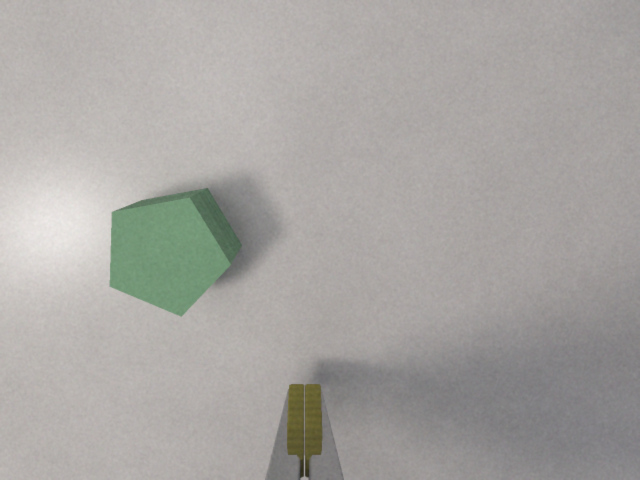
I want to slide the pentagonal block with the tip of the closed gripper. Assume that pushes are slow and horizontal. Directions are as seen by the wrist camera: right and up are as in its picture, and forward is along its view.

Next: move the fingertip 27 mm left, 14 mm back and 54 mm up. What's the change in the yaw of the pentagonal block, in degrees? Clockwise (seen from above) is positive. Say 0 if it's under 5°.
-37
